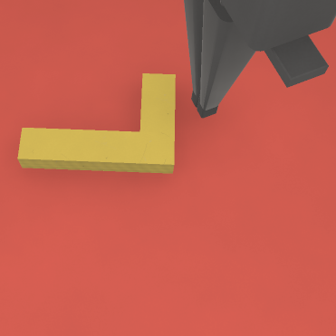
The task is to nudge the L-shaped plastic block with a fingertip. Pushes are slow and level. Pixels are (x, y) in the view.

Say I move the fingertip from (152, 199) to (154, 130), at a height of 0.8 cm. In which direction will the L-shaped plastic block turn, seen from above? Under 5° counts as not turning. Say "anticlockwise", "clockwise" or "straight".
anticlockwise
